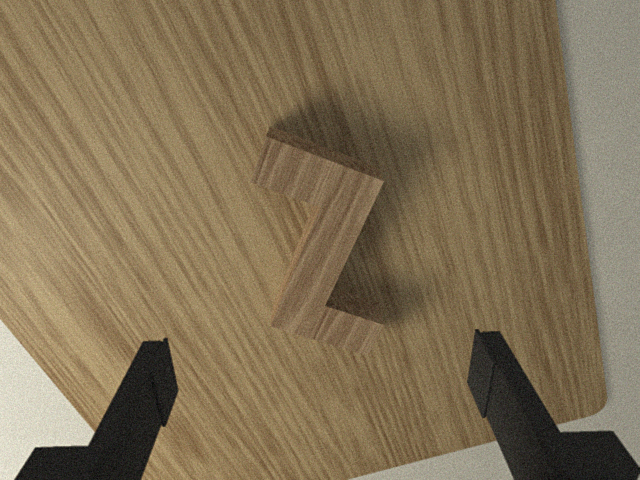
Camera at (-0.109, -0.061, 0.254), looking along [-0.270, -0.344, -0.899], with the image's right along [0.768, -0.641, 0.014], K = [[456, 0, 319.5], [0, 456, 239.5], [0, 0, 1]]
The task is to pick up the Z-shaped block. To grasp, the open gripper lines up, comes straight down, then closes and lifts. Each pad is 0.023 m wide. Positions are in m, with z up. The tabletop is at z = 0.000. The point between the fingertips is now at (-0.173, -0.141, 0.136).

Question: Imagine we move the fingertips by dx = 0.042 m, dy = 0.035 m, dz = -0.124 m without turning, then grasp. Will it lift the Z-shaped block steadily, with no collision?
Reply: No

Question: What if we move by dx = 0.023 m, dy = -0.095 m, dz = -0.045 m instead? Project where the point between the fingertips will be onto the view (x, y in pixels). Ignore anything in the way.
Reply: (483, 389)

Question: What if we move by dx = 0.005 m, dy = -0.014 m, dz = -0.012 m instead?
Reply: (357, 353)

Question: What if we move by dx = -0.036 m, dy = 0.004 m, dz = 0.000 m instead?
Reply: (237, 405)

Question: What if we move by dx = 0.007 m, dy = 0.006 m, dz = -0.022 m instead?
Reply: (324, 301)

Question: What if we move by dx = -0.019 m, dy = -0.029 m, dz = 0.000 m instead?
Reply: (332, 434)

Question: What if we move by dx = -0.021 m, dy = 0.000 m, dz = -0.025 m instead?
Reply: (279, 345)

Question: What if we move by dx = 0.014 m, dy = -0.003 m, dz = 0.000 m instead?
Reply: (361, 344)

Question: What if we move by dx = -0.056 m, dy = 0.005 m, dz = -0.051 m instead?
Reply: (219, 340)
